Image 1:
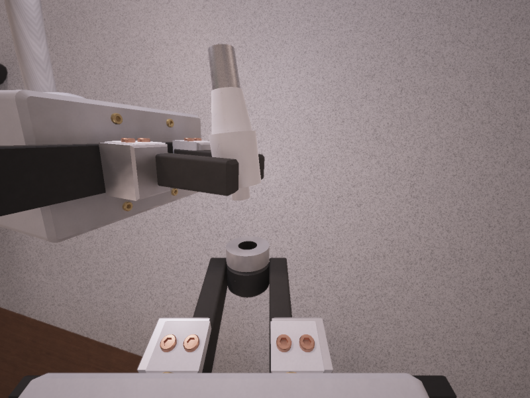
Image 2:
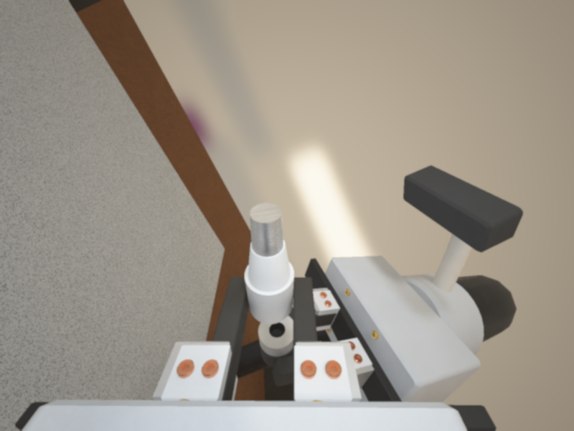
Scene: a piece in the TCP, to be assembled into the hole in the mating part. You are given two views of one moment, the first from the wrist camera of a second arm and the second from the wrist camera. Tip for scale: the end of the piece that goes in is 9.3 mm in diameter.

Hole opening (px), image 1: [247, 245]
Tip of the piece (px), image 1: [241, 198]
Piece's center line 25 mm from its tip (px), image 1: [234, 147]
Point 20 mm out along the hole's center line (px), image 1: [246, 208]
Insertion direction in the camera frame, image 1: [0.00, 0.97, 0.25]
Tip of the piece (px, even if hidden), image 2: [271, 310]
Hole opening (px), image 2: [277, 329]
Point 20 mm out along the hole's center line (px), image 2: [275, 308]
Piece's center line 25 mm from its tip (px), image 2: [269, 282]
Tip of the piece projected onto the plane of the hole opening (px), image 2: [273, 335]
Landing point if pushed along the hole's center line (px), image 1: [242, 242]
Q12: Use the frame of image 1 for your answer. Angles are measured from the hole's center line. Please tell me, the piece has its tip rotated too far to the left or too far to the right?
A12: Too far to the right.
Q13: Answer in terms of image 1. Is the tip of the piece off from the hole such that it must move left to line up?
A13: No
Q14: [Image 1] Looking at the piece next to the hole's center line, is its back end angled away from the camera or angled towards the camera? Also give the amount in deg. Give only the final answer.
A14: 1° away
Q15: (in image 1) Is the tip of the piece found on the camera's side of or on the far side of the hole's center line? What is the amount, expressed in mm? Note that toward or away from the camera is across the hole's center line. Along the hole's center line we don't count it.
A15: 3.4 mm to the far side
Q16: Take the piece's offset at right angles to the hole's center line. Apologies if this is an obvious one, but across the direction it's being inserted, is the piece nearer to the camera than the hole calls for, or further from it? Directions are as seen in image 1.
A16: further
